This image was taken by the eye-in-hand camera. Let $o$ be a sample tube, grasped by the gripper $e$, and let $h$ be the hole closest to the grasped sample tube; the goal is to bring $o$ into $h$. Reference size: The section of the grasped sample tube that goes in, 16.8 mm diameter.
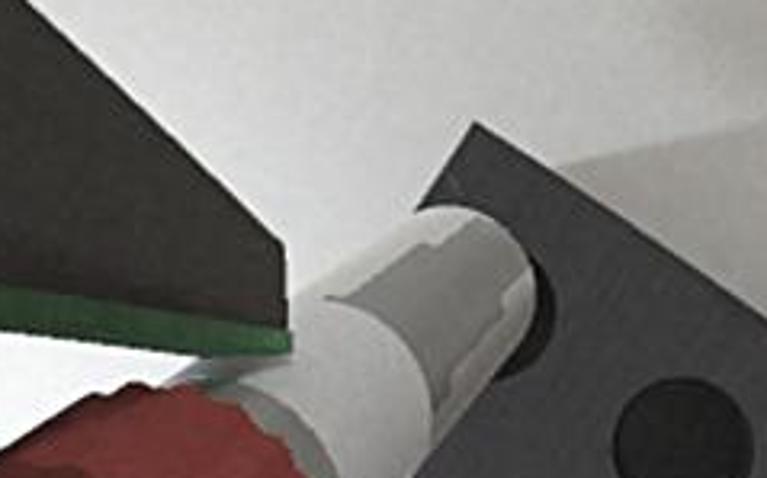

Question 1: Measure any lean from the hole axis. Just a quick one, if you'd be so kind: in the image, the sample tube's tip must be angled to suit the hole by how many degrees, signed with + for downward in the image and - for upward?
+16°
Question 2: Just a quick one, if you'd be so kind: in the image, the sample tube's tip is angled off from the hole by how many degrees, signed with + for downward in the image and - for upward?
-16°
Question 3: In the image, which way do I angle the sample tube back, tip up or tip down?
Tip down
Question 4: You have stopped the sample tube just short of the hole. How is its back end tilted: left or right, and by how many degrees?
Left, 6°
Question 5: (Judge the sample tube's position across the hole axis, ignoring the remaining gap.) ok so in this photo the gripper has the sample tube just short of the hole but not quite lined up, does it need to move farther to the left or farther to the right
farther to the left
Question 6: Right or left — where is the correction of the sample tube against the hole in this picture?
Left
